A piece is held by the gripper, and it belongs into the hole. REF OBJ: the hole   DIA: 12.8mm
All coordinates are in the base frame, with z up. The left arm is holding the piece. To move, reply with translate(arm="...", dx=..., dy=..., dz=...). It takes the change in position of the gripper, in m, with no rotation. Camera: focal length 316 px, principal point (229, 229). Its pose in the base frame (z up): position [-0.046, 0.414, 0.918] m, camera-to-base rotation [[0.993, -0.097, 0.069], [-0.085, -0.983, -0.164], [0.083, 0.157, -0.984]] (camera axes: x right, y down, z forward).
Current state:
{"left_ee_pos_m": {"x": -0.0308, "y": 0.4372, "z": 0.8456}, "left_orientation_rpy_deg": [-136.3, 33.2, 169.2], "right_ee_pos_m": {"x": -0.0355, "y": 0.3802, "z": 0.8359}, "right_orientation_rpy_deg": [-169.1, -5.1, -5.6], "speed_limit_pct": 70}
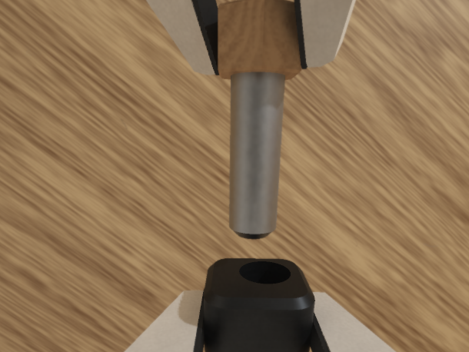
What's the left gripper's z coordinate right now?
0.8456

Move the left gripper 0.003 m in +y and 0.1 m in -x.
translate(arm="left", dx=-0.1000, dy=0.0030, dz=0.0000)
